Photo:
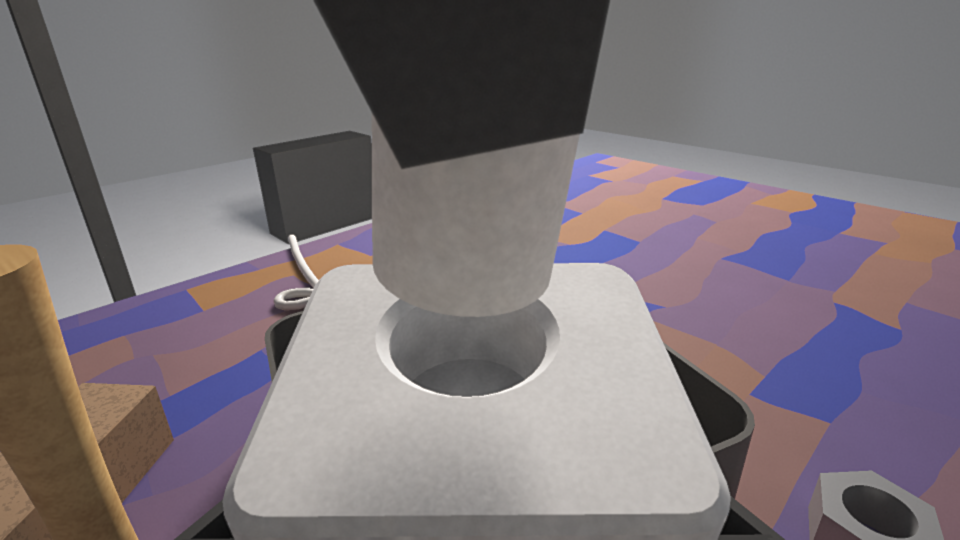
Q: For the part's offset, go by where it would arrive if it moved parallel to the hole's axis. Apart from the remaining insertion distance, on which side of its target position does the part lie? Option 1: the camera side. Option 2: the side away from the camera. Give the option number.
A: 1

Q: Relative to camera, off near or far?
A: Near

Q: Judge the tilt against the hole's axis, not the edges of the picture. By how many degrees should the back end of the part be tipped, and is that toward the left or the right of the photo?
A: 6°, toward the left.

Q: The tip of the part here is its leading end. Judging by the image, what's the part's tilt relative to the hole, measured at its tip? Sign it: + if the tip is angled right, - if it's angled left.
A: -6°
